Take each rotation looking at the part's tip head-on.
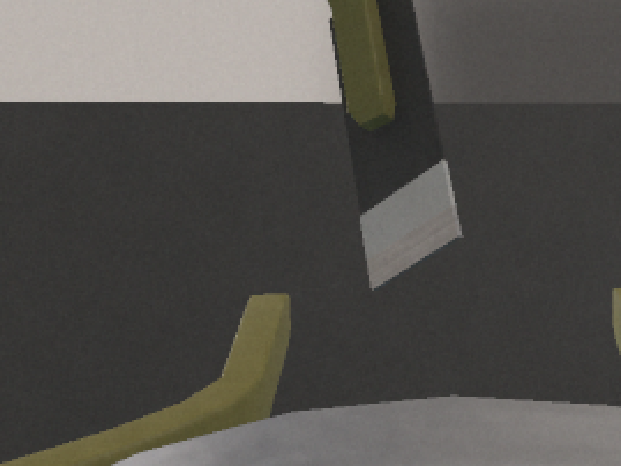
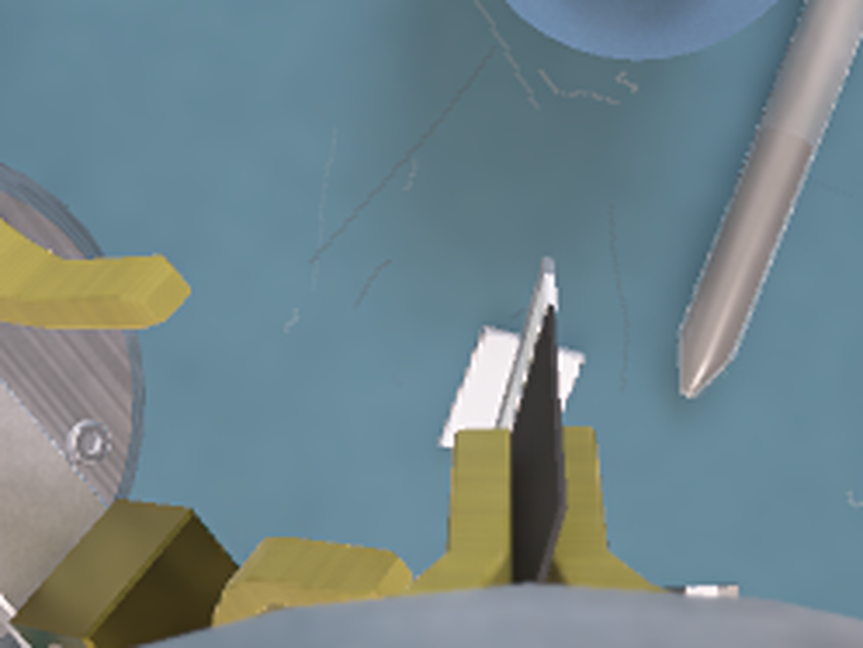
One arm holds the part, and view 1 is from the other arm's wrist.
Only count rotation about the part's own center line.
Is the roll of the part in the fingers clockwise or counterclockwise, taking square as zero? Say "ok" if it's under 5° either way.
counterclockwise
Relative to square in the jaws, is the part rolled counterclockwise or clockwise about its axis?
counterclockwise
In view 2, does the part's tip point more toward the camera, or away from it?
away
